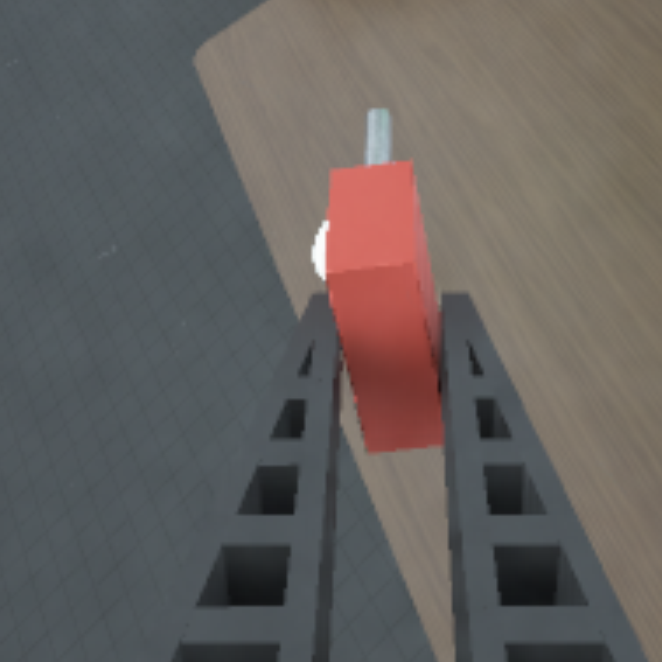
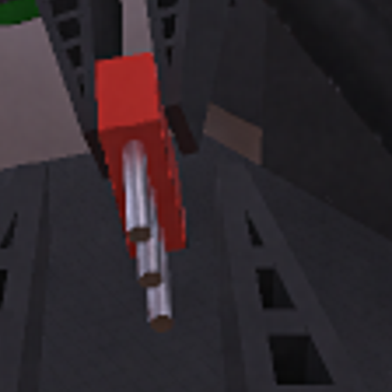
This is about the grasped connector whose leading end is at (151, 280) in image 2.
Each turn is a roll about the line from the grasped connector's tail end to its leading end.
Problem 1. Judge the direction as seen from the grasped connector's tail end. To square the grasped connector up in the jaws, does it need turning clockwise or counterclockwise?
Clockwise
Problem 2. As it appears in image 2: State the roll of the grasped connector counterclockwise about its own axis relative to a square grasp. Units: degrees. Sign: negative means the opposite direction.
-9
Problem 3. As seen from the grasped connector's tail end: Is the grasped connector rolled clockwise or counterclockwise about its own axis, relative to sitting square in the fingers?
Counterclockwise
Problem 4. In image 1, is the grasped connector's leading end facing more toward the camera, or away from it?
Away
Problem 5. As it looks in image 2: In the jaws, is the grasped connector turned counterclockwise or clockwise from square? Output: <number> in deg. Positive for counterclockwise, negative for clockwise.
-9
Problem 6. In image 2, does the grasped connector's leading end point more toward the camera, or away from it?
Toward
